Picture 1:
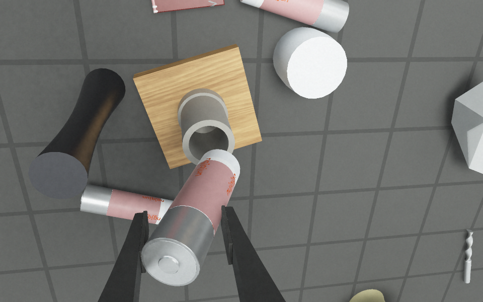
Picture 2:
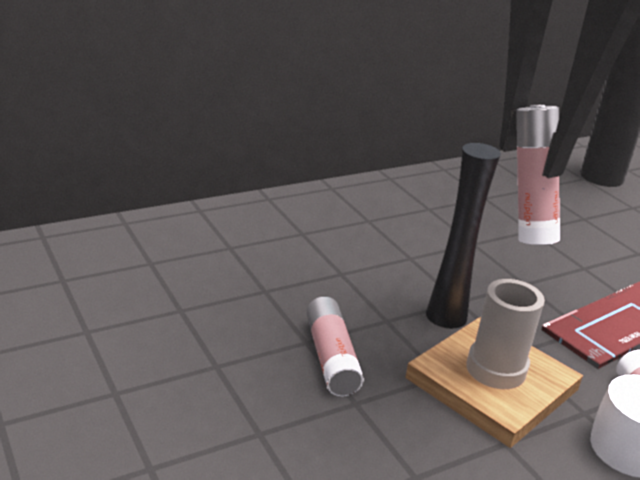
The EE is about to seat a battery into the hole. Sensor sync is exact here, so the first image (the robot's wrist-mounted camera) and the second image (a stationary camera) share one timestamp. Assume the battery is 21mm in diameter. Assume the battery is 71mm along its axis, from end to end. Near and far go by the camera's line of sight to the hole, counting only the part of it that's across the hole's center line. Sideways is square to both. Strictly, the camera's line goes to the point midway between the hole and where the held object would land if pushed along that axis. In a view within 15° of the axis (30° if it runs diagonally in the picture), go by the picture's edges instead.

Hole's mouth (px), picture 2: (515, 294)
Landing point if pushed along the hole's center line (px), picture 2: (524, 295)
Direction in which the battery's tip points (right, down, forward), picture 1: [0.20, -0.43, 0.88]
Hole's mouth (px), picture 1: (208, 144)
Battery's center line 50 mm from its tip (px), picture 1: (188, 227)
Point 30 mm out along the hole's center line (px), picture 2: (528, 248)
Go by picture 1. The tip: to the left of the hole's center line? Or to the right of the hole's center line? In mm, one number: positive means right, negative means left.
3.1
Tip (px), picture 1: (220, 167)
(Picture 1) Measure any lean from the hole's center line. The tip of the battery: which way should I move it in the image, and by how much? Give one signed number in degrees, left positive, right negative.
20°
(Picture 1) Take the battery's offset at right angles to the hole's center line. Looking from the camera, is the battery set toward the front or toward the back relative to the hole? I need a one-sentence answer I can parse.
It is set toward the front.
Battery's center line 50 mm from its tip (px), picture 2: (537, 146)
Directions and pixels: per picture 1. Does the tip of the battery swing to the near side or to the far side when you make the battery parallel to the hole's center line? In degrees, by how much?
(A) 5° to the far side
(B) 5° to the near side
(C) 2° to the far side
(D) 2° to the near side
B
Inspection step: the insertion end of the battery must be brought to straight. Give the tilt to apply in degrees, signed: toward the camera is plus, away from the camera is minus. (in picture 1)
5°
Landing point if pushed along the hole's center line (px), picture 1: (212, 138)
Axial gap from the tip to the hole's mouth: 35.6 mm
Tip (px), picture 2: (539, 240)
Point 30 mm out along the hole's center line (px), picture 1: (214, 169)
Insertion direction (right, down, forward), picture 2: [-0.09, 0.85, 0.51]
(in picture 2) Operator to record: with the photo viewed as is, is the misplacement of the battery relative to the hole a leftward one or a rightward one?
Rightward
